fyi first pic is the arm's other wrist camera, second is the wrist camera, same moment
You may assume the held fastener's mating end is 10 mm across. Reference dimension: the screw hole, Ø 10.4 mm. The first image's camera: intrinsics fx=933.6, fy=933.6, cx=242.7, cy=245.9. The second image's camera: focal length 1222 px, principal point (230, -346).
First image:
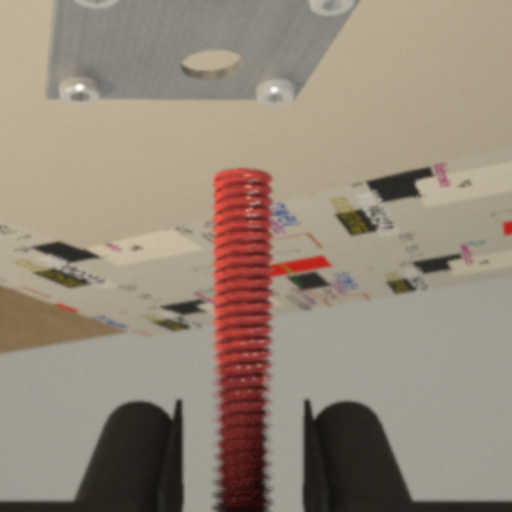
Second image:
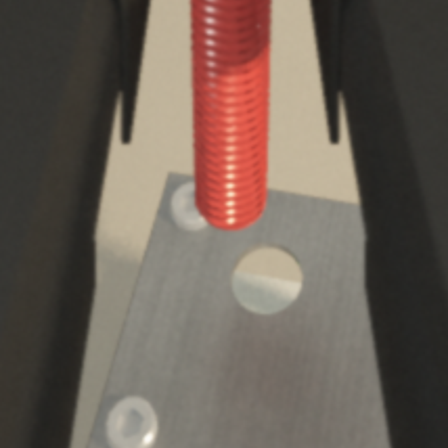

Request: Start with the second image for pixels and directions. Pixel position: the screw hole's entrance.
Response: (266, 277)
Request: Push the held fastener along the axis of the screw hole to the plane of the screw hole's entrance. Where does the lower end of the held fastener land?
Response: (245, 273)
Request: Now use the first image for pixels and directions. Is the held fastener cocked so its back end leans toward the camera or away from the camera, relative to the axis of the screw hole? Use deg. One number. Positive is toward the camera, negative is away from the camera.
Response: -4
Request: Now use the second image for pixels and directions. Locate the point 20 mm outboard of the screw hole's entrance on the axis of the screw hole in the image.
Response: (253, 202)
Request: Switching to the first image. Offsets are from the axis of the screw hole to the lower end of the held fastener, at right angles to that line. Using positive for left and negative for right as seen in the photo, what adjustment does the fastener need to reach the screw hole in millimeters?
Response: +3.1 mm
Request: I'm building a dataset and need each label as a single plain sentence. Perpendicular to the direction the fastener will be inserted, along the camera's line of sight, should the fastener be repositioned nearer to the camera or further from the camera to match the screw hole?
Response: It should be repositioned nearer to the camera.
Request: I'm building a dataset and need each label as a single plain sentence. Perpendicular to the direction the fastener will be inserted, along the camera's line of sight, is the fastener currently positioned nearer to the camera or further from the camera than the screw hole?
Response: It is positioned further from the camera.
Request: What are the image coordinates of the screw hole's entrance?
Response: (211, 65)
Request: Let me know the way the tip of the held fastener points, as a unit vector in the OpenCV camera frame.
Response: [0.00, -0.98, 0.20]
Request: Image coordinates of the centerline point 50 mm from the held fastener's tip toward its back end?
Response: (242, 494)
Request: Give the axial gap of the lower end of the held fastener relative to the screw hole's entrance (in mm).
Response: 19.9 mm
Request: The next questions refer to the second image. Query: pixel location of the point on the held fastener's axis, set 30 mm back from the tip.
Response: (230, 48)
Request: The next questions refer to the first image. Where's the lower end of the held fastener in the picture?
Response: (242, 175)
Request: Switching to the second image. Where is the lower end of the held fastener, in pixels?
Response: (230, 199)
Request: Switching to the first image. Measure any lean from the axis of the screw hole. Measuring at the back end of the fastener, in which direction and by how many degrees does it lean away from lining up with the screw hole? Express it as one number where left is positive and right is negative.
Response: +6°
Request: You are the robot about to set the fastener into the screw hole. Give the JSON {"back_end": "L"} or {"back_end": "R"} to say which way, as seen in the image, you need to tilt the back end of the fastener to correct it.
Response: {"back_end": "R"}
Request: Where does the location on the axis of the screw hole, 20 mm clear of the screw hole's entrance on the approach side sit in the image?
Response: (223, 177)
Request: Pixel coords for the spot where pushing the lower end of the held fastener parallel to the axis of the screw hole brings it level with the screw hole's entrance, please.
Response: (230, 65)
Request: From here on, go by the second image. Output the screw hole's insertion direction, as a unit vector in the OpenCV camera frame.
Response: [0.11, 0.80, 0.59]
